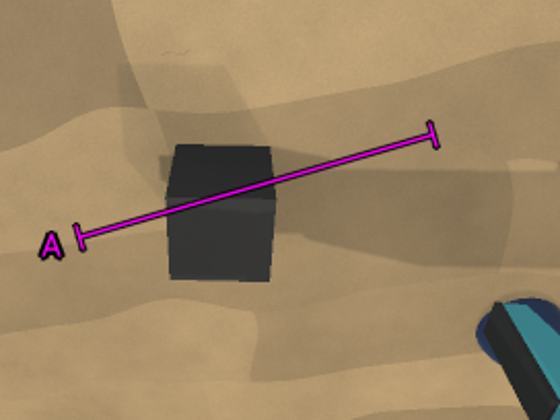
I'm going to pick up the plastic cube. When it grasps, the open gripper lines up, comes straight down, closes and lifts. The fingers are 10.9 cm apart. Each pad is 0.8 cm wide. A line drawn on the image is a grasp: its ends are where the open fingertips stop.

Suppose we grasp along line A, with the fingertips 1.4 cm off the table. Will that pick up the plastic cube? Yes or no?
Yes
